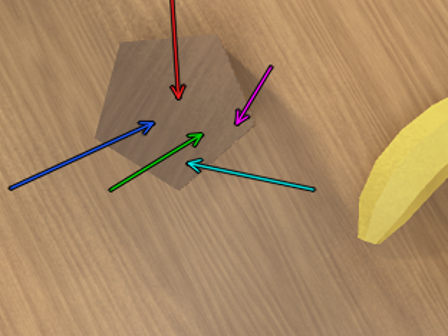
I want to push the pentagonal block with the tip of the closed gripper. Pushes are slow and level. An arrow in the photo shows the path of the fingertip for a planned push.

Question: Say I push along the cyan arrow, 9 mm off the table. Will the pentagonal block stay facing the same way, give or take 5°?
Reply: No.
